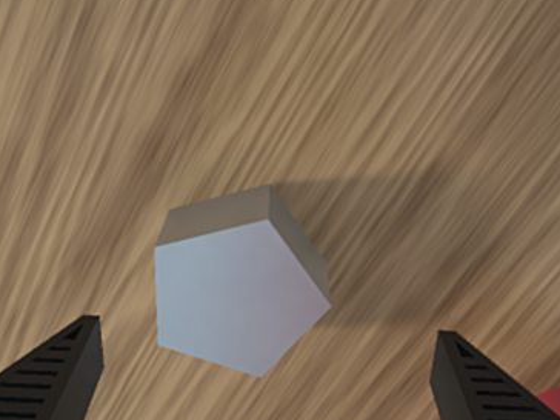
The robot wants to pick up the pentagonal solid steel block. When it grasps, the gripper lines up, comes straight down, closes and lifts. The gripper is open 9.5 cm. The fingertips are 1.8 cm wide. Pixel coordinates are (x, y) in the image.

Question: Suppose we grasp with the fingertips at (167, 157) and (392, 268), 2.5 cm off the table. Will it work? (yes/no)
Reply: no
